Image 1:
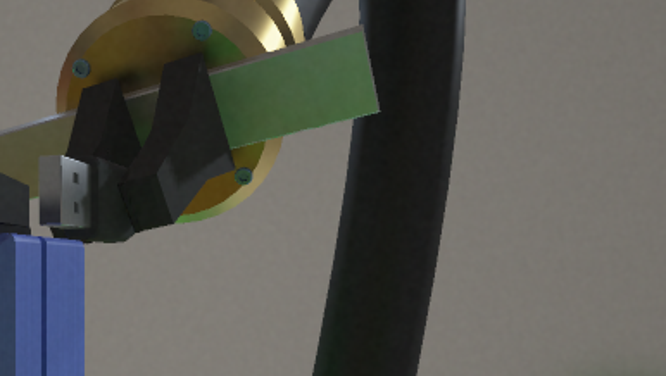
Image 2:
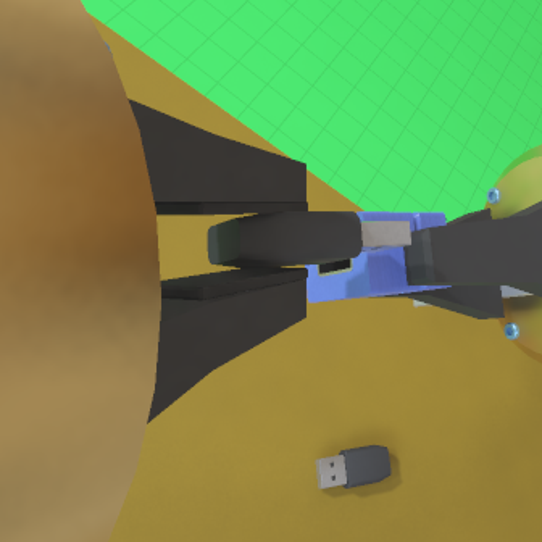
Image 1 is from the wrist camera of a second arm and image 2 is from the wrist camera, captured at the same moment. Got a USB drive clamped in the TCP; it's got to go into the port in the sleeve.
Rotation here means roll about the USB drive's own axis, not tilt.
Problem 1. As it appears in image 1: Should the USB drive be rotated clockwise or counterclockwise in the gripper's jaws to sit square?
counterclockwise
